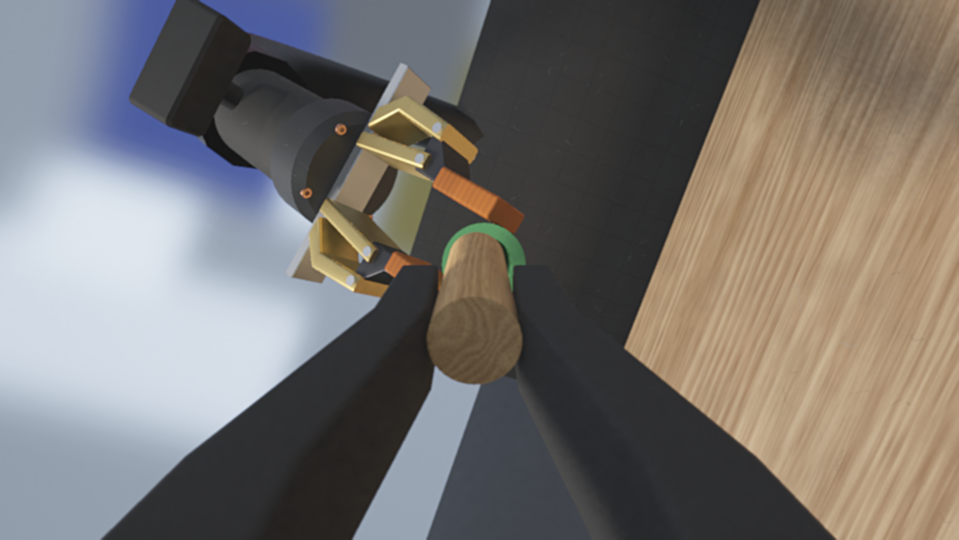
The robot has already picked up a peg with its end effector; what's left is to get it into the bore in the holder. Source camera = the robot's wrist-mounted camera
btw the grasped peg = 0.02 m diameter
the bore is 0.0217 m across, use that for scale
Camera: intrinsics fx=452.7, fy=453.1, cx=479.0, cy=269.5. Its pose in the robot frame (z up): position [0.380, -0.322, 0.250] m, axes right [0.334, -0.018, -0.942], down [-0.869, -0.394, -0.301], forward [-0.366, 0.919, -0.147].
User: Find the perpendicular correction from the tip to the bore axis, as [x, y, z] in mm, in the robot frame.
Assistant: [-1.7, -0.9, -3.4]
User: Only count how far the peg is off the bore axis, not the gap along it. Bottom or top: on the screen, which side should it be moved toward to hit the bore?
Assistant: bottom
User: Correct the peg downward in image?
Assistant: Yes
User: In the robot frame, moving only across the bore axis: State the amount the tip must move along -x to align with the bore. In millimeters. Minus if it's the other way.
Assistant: +1.7
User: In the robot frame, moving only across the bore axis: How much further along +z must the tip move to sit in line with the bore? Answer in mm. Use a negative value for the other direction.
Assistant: -3.4
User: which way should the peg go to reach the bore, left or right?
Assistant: right
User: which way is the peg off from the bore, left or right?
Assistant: left
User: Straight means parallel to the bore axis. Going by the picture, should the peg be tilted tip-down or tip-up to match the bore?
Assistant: tip-down
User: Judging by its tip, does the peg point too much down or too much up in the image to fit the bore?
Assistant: up
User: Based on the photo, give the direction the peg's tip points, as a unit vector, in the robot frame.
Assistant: [-0.12, 0.99, -0.06]
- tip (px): [476, 259]
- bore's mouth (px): [483, 265]
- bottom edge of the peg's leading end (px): [476, 285]
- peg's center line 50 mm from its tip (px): [475, 305]
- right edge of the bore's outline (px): [512, 265]
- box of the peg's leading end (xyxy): [449, 232, 503, 285]
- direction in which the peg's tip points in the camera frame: [0.00, -0.26, 0.96]
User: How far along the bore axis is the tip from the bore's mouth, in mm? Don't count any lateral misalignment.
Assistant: Unclear from nearly end-on: about 0 to 18 mm. A look from the side would settle it.
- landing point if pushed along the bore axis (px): [476, 257]
